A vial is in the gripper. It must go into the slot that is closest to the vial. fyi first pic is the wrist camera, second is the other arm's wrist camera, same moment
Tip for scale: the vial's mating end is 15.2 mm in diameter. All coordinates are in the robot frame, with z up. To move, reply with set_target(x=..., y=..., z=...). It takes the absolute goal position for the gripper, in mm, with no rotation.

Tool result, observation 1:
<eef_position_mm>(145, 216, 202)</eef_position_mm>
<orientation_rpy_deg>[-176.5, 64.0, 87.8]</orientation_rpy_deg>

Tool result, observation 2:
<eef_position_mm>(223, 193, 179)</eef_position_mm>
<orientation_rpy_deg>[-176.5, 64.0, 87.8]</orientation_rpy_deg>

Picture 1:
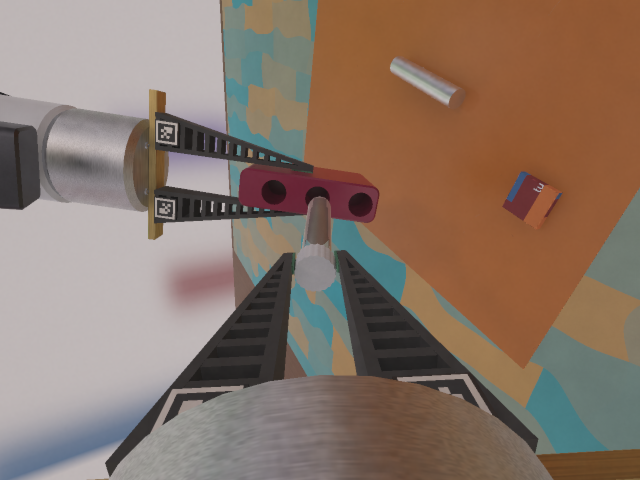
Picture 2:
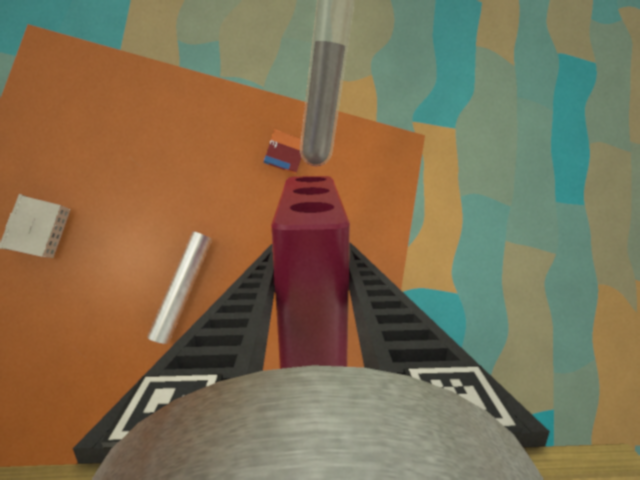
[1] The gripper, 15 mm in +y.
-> set_target(x=223, y=208, z=179)
